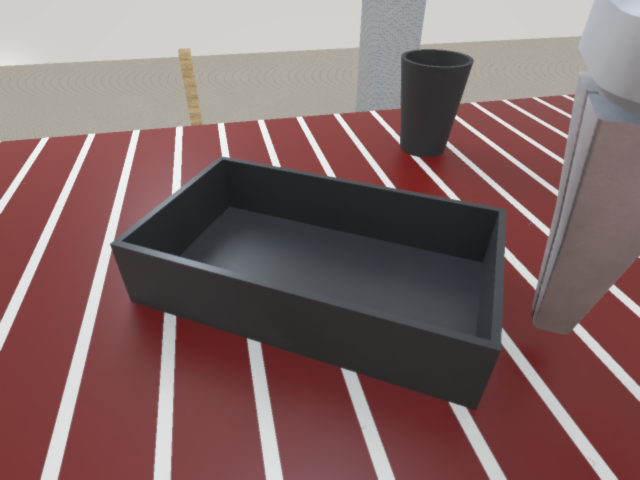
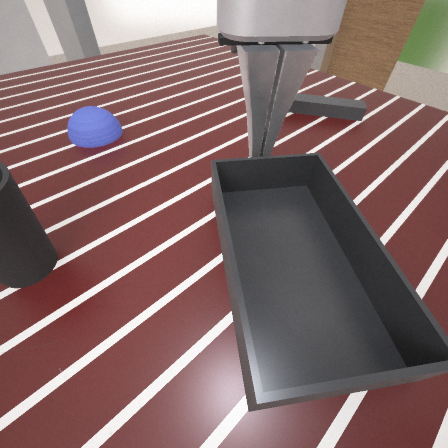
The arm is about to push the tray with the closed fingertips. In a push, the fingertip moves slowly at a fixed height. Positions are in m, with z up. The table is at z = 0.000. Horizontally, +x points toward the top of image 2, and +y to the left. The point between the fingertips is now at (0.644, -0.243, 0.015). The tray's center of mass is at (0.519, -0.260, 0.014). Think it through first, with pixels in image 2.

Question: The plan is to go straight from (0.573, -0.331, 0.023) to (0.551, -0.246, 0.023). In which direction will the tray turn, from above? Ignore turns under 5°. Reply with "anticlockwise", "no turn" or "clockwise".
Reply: Center of mass: (291, 253)
Path: (357, 201) to (272, 217)
Looking along the push, its line passes 0.035 m right of the center of mass.
Pushing on the right turns it counterclockwise.
Answer: anticlockwise
